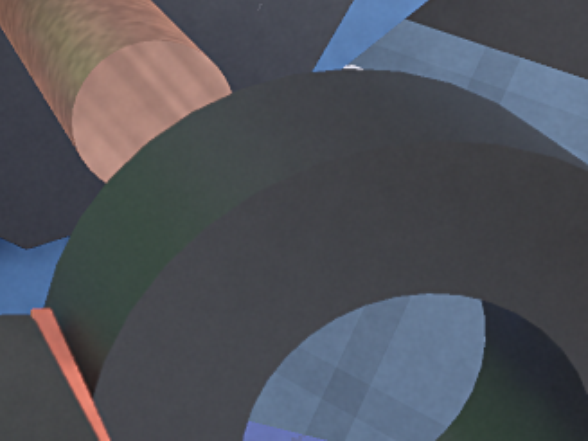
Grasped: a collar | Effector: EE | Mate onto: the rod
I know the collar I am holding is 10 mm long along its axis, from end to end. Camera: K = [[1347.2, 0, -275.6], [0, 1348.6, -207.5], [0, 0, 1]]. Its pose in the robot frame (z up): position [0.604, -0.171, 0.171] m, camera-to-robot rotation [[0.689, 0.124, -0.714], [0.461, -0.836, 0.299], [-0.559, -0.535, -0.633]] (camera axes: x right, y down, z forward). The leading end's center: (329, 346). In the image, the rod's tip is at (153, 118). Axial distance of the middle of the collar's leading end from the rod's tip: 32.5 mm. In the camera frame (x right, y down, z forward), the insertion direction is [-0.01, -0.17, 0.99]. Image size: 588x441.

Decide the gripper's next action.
It's lined up and straight, so slide it straight on.
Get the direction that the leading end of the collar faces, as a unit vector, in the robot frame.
[-0.73, 0.43, -0.53]
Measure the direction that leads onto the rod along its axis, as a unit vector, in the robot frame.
[-0.73, 0.43, -0.53]
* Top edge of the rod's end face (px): (157, 40)
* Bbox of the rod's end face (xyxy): [72, 41, 234, 194]
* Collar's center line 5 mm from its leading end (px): (371, 399)
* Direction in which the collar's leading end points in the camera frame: [-0.01, -0.17, 0.99]
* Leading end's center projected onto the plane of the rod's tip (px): (150, 117)
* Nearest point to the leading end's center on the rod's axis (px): (334, 347)
